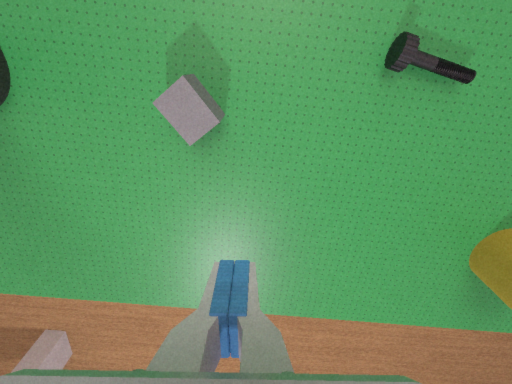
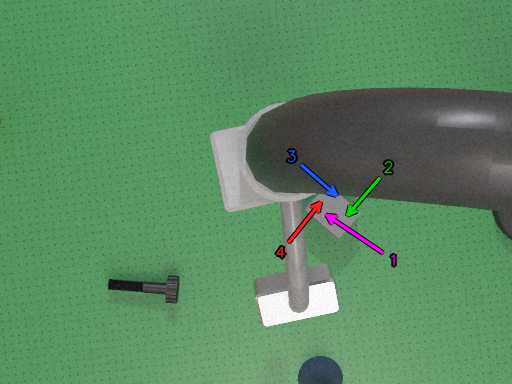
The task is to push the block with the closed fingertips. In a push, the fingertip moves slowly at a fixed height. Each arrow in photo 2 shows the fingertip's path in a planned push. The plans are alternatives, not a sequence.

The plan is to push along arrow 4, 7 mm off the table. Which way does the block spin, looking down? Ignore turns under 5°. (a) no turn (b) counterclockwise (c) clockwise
c

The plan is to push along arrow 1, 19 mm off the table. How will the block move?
It slides, and turns clockwise by about 35° (seen from above).
